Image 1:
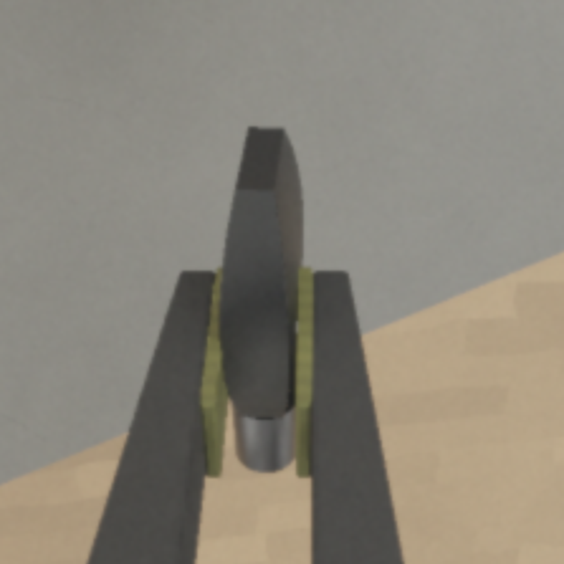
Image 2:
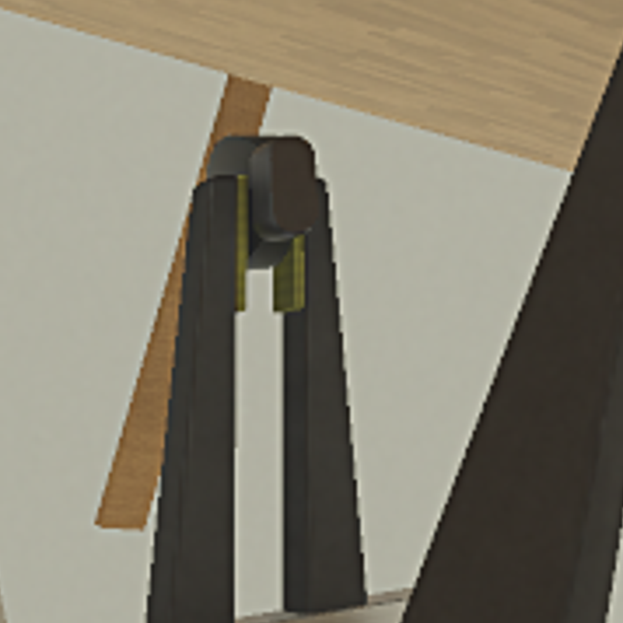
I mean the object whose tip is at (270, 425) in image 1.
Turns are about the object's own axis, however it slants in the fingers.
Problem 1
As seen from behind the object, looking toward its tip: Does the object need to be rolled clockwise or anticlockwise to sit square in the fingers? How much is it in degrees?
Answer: 3.1° anticlockwise
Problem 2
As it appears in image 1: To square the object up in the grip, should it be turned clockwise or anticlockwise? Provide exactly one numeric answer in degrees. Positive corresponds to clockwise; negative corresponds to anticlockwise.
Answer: -3.1
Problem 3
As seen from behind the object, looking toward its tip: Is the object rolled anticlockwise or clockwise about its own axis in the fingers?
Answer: Clockwise
